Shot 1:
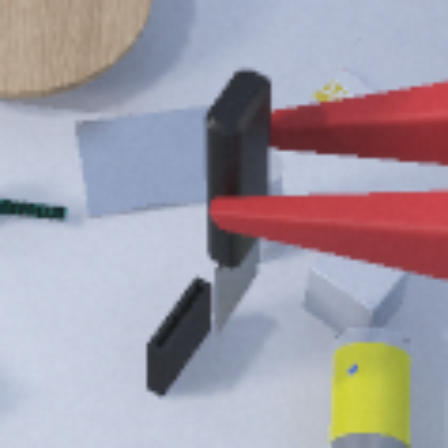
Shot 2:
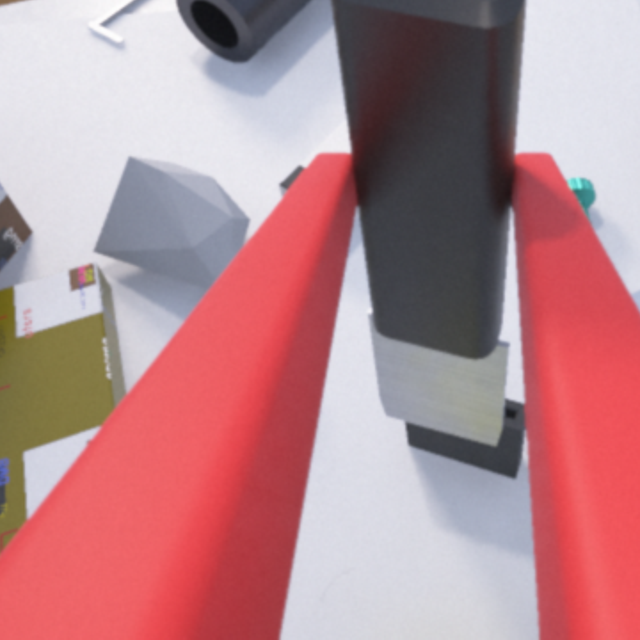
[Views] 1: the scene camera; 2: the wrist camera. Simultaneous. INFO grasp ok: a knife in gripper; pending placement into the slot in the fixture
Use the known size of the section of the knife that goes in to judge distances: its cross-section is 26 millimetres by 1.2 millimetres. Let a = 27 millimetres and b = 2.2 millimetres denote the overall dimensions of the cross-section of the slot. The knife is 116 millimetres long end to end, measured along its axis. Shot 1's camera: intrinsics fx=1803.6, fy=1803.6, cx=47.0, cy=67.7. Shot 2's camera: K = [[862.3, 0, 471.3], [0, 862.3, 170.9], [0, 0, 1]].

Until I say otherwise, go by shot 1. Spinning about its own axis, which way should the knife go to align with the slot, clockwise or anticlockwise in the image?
It should go clockwise.
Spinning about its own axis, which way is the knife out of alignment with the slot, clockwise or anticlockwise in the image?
It's out anticlockwise.
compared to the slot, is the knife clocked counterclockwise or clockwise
counterclockwise
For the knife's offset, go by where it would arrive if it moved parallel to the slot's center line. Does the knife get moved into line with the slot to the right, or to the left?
left
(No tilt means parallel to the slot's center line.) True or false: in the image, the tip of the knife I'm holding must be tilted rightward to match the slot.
False
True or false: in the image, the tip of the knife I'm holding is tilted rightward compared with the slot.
True
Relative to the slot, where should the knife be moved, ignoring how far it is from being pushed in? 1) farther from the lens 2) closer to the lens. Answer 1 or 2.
1
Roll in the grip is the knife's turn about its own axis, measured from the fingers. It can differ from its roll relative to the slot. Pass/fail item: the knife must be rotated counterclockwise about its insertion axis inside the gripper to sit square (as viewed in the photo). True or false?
True
